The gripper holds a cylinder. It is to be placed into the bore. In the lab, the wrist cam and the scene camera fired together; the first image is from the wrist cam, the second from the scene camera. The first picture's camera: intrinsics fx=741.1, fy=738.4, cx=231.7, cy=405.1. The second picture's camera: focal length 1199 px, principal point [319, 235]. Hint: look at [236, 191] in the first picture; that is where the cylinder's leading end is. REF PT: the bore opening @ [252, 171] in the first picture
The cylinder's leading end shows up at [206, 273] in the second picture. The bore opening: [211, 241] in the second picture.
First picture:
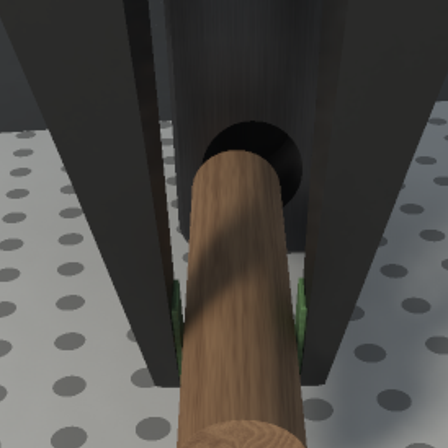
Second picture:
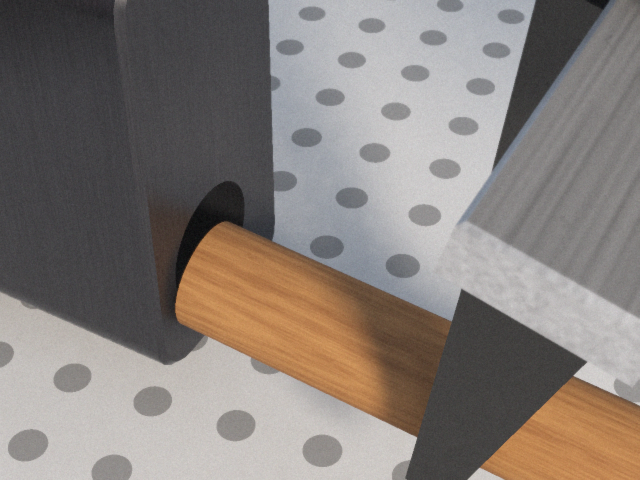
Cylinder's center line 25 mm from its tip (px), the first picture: [237, 256]
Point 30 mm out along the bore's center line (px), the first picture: [255, 237]
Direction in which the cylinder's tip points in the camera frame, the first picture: [-0.01, -0.71, 0.70]
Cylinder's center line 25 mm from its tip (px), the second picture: [333, 332]
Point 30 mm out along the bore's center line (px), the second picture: [365, 302]
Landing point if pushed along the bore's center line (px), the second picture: [201, 271]
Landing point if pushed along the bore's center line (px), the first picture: [236, 189]
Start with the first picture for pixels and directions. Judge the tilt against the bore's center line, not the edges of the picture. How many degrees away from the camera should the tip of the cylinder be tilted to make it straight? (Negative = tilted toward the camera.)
4.7°
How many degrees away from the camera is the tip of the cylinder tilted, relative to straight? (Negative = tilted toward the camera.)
-4.7°
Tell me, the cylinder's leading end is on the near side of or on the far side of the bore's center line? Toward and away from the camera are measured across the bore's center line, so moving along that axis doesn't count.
Far side
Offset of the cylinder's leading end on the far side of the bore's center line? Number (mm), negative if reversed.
+4
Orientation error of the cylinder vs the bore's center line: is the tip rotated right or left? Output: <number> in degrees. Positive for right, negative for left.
-0.2
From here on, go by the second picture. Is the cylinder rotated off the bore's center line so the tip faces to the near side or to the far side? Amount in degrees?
Near side, 3.8°
